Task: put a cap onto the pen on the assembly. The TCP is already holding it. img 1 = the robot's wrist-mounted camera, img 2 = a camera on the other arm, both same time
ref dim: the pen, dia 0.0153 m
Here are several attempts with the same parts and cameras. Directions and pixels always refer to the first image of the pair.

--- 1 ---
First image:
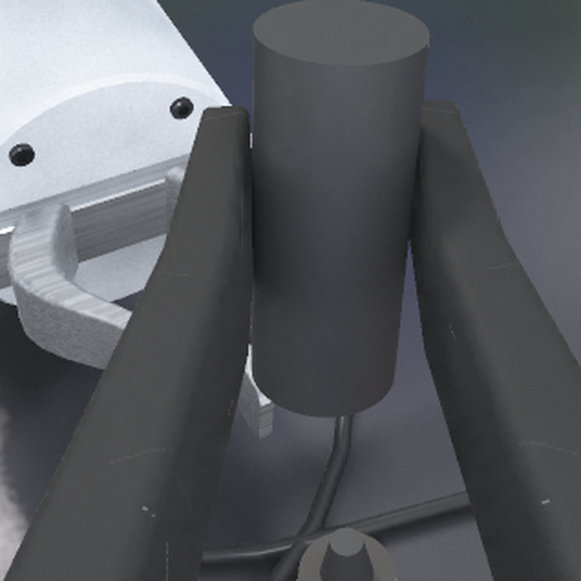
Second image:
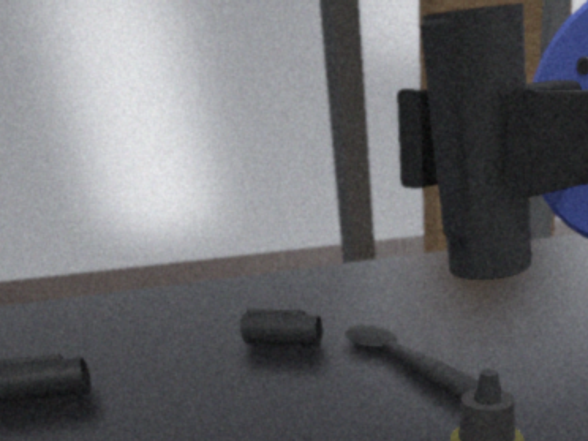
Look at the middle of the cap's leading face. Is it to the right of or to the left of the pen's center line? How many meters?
0.0027 m left
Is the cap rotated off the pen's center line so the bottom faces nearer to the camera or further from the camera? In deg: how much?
5.9° nearer
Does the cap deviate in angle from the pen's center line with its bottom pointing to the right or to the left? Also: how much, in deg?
3.5° left
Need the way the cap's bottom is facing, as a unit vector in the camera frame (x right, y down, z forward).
[-0.03, 0.84, 0.54]

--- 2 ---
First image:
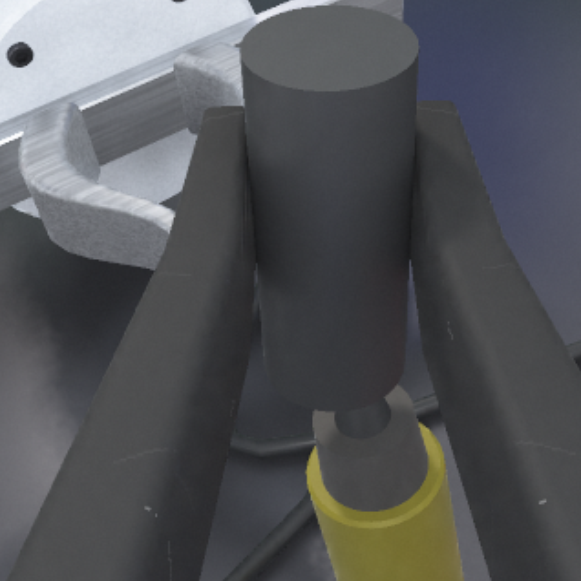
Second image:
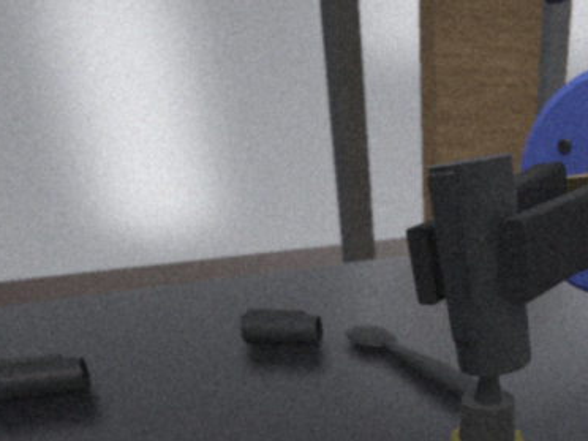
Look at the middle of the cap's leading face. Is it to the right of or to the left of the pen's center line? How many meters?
0.0019 m left
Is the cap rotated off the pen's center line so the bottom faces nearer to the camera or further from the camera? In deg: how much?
0.9° nearer
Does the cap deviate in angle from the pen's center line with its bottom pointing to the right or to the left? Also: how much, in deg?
9.1° left
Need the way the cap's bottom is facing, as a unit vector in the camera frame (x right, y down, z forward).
[0.03, 0.78, 0.63]
